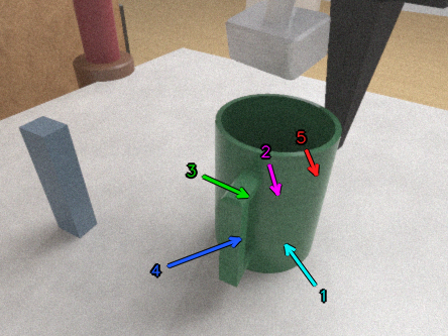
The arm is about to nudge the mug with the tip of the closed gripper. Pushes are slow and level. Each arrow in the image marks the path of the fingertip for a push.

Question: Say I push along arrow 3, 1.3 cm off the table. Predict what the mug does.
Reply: It slides, and turns clockwise by about 10° (seen from above).
